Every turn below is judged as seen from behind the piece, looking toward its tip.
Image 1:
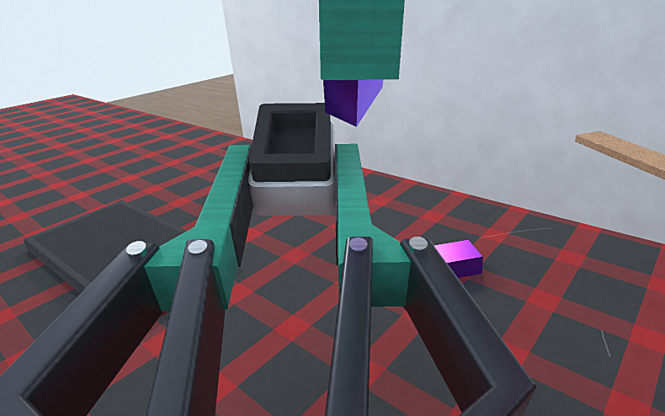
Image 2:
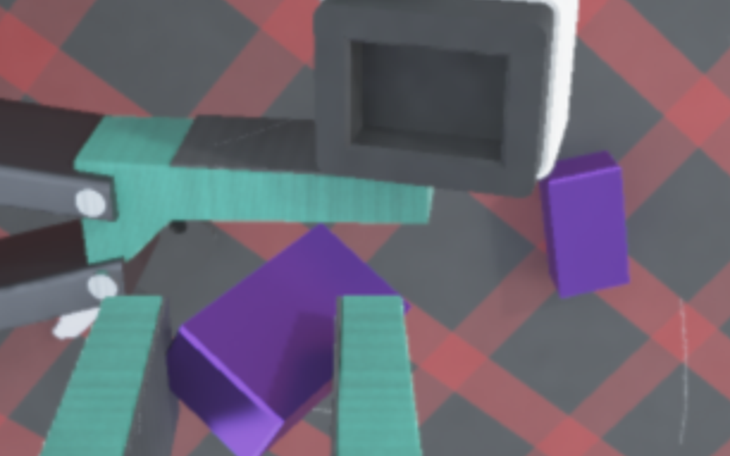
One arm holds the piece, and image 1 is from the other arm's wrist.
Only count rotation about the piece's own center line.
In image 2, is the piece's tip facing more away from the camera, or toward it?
Away
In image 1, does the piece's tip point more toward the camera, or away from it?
Away
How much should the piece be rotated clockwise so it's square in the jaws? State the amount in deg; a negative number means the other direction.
-31
